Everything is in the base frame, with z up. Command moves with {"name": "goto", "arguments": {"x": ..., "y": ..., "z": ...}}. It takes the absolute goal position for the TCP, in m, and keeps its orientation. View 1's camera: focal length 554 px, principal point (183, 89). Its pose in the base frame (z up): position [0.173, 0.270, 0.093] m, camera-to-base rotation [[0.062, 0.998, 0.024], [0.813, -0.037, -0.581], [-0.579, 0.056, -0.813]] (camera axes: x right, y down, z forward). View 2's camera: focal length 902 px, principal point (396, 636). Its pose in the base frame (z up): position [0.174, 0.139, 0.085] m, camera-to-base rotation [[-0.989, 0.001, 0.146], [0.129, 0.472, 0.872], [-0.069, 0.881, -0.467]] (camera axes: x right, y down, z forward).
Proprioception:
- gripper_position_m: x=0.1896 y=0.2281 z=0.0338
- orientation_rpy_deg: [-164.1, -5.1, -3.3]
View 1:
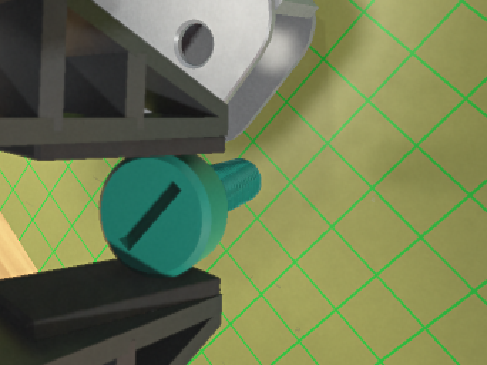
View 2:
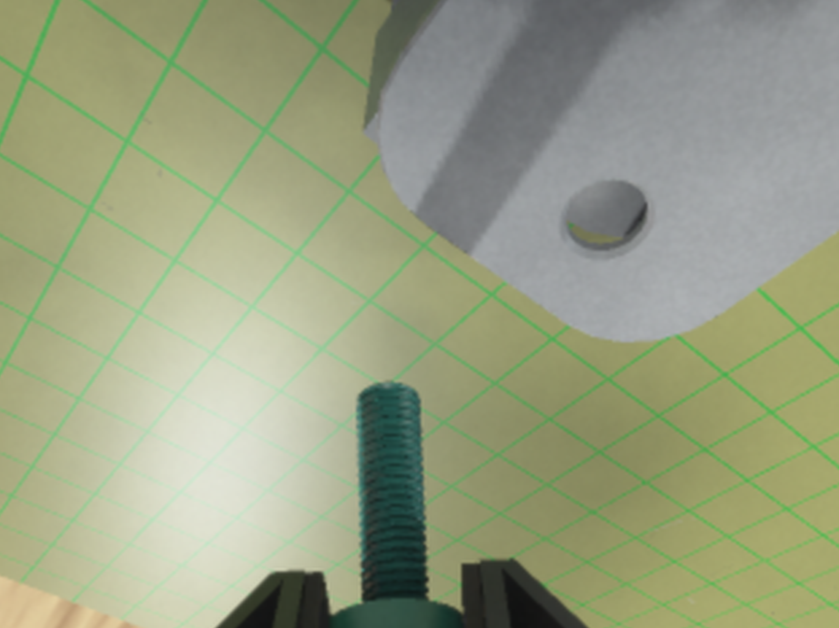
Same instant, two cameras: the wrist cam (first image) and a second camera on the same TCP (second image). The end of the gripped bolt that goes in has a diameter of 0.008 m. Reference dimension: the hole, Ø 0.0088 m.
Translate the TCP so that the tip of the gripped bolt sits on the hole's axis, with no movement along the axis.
{"name": "goto", "arguments": {"x": 0.1642, "y": 0.2129, "z": 0.0338}}

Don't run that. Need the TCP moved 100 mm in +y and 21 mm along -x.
{"name": "goto", "arguments": {"x": 0.1686, "y": 0.3281, "z": 0.0338}}

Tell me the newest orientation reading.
[-164.1, -5.1, -3.3]
